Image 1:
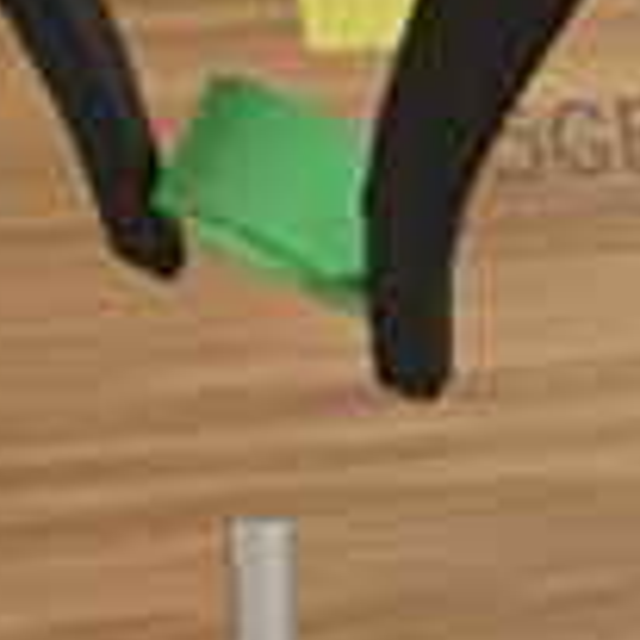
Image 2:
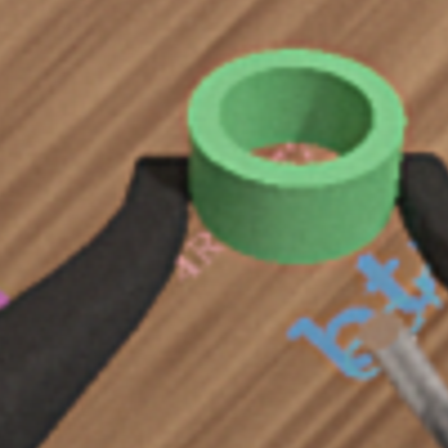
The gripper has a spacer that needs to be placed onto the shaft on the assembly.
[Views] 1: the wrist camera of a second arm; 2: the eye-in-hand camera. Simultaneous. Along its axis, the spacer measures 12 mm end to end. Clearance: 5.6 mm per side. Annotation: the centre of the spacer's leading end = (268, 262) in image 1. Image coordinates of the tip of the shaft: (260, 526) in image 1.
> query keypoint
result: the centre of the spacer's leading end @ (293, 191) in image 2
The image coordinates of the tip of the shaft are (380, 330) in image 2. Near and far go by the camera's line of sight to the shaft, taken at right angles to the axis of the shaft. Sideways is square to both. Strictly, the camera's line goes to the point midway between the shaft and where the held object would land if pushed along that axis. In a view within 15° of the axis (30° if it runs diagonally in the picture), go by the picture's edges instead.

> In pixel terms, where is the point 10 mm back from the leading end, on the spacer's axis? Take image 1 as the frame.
(315, 162)

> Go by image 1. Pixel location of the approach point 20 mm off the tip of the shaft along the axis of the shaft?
(257, 312)

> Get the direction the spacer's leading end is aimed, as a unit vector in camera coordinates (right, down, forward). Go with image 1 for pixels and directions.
[-0.44, 0.88, 0.16]

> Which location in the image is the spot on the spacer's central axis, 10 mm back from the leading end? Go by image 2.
(296, 126)

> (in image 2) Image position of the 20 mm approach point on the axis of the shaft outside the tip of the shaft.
(311, 233)

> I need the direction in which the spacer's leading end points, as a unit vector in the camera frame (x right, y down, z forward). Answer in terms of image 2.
[-0.03, 0.78, 0.63]

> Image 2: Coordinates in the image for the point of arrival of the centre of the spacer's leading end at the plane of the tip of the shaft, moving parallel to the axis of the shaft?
(381, 317)

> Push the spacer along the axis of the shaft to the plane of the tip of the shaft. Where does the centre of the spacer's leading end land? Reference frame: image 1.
(271, 529)

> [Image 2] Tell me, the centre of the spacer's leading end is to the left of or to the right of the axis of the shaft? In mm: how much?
right, 1.1 mm

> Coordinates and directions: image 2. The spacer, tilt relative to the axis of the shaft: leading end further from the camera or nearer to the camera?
further

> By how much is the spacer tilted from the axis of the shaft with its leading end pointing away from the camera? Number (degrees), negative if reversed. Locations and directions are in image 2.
13

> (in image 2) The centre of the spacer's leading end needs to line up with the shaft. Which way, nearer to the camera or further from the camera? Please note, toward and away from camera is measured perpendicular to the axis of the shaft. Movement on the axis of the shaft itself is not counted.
nearer

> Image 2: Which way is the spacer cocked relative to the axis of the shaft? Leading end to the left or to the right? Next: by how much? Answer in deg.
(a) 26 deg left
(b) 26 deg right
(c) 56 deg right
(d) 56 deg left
a

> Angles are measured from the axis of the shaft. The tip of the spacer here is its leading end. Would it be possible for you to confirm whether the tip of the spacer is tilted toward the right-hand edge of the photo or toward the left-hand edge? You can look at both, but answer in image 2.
It is tilted toward the left-hand edge.

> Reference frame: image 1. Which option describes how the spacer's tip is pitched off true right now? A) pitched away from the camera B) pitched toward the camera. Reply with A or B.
A

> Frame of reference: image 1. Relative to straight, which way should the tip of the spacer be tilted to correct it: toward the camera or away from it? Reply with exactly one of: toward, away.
toward
